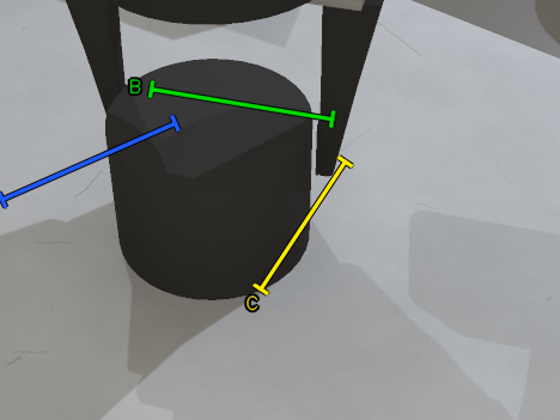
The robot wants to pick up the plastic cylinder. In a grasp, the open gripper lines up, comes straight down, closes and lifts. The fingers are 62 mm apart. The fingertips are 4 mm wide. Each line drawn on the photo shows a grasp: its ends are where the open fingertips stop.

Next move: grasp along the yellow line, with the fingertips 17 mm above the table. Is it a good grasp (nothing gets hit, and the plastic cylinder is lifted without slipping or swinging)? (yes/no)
no
